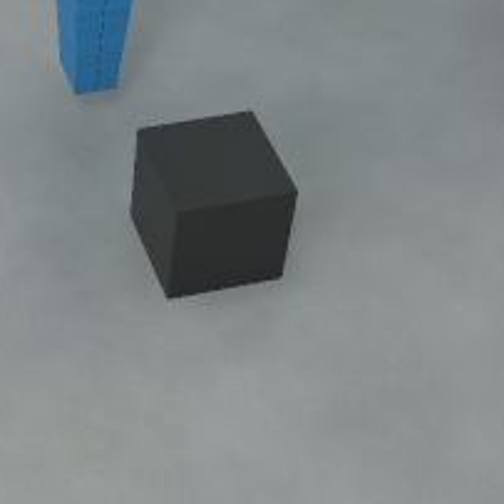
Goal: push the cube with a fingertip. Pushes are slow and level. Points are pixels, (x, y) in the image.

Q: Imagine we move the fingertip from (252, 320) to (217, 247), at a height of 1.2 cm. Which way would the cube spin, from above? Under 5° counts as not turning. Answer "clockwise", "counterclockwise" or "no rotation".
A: no rotation
